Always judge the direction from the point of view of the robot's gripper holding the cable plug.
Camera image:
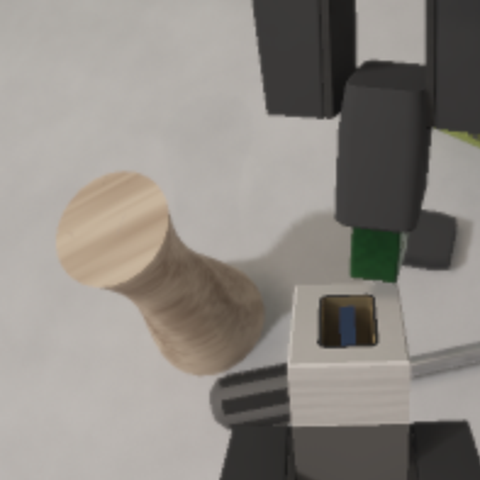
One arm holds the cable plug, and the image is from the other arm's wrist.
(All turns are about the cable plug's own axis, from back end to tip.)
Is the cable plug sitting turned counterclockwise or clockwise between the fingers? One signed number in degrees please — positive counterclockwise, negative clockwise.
+11.2
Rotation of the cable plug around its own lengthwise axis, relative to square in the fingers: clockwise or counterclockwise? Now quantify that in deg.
11.2° counterclockwise
